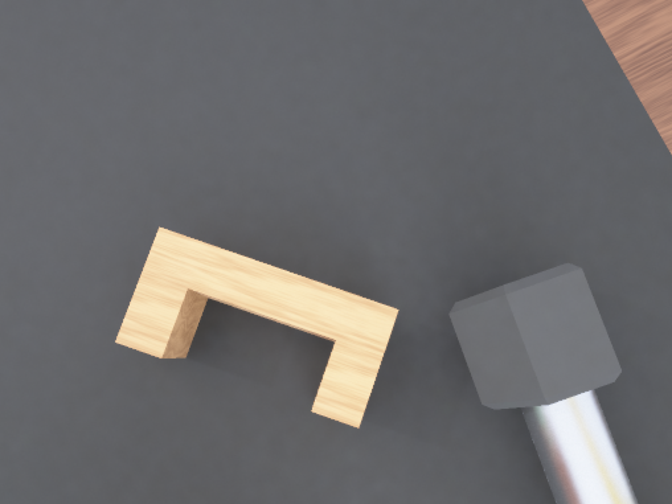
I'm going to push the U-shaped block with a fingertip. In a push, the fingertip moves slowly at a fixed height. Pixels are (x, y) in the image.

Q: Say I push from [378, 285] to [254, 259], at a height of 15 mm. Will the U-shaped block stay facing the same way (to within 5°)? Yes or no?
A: Yes
